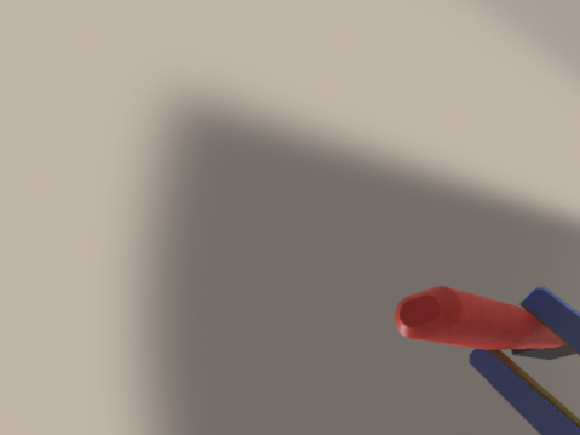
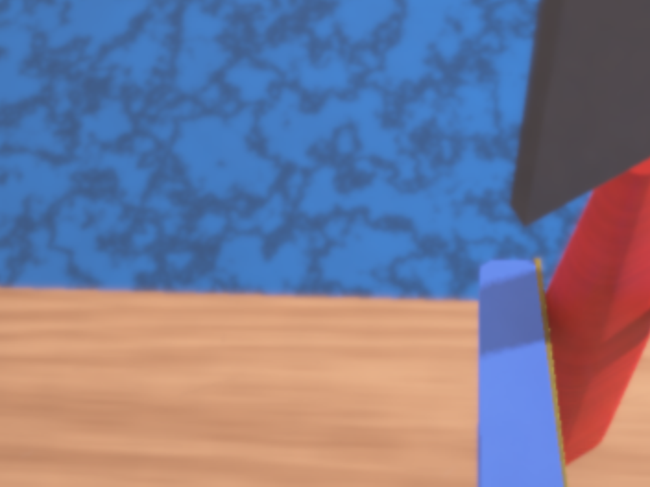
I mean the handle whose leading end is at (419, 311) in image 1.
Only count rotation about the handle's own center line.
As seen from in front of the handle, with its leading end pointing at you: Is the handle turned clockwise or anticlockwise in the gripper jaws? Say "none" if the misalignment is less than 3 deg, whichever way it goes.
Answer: Clockwise
